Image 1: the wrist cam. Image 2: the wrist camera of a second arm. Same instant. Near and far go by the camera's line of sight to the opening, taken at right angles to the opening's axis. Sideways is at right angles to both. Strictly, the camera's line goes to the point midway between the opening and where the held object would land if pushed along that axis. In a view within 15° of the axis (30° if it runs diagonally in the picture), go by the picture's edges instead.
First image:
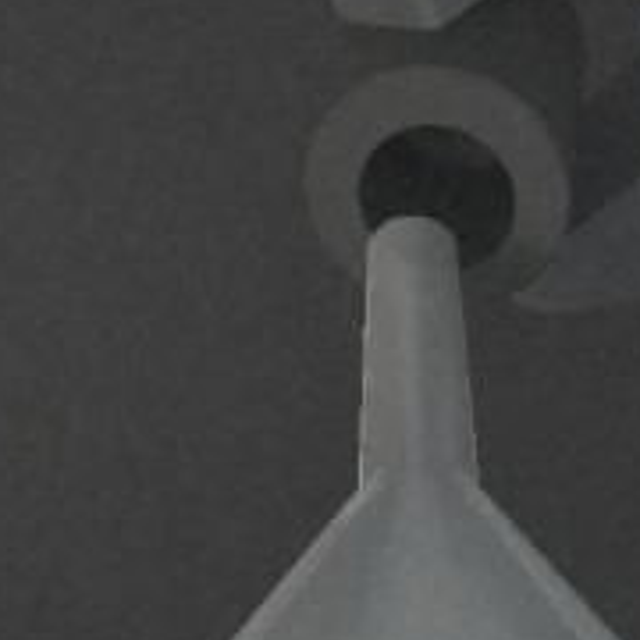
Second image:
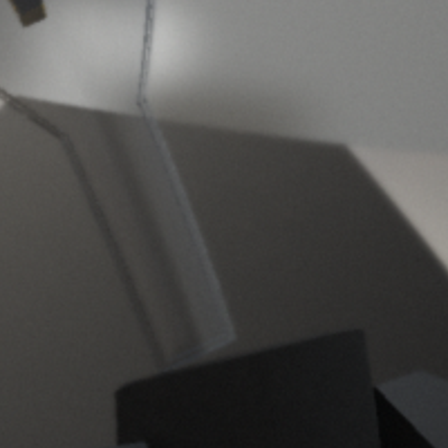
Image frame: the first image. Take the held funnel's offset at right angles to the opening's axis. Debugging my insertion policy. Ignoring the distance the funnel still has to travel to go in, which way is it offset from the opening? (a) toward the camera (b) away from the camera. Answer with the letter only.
b
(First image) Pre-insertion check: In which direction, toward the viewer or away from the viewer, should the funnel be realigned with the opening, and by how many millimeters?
Toward the viewer, 4.3 mm
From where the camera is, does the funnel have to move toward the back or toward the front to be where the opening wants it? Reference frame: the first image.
front
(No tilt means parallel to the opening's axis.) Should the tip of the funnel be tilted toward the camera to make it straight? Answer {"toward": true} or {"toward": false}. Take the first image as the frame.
{"toward": false}
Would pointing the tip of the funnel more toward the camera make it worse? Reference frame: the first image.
Yes
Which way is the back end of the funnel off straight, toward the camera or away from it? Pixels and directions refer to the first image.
Away from the camera, by 11°.
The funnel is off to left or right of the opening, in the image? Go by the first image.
Left
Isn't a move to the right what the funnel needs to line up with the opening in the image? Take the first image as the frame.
Yes
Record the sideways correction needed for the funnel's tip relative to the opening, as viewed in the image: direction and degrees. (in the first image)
Right, 11°
